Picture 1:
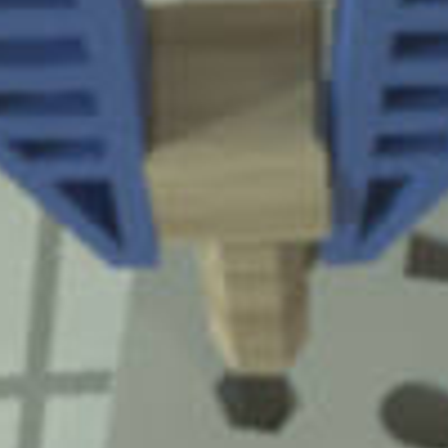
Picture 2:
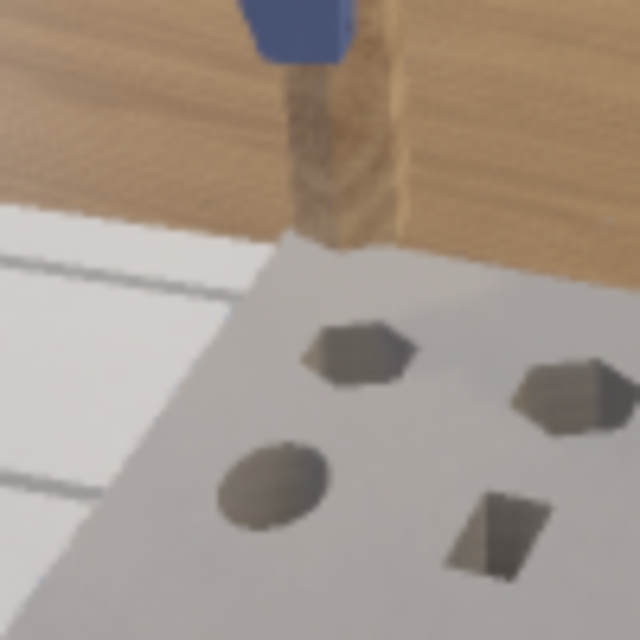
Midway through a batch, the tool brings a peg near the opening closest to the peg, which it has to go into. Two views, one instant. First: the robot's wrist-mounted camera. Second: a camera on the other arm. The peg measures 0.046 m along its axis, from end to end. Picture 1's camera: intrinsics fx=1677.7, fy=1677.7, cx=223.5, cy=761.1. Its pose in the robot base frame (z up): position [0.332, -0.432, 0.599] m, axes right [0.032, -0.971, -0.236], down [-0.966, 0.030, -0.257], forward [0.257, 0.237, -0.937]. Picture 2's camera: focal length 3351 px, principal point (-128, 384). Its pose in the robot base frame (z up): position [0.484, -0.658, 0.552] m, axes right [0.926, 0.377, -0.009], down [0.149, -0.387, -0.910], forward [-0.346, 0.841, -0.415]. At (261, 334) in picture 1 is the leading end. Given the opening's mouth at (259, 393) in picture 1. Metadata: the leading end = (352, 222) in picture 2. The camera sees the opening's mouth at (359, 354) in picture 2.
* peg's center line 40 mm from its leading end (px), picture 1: (238, 113)
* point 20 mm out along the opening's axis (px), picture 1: (261, 305)
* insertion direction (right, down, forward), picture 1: [0.01, 0.23, 0.97]
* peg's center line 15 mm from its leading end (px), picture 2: (344, 66)
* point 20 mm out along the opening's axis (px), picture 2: (351, 163)
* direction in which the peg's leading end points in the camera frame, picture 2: [0.12, 0.84, 0.53]
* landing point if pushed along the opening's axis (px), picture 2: (358, 354)
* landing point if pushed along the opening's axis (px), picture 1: (259, 394)
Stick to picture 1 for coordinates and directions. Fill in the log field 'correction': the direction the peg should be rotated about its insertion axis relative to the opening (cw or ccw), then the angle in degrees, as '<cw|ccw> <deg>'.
cw 8
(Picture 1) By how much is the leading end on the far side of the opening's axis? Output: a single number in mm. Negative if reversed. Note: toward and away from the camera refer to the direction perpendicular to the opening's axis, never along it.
-0.1
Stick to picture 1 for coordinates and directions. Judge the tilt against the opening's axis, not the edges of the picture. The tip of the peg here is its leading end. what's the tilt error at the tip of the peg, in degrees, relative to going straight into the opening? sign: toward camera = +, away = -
-2°
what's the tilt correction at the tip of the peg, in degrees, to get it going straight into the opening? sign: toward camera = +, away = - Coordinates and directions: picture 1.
+2°
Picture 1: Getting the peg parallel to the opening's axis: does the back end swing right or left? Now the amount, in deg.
right, 3°
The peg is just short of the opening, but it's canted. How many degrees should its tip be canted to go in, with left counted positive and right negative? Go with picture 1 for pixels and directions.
+3°
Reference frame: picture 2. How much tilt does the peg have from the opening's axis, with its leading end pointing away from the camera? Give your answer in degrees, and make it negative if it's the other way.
-4
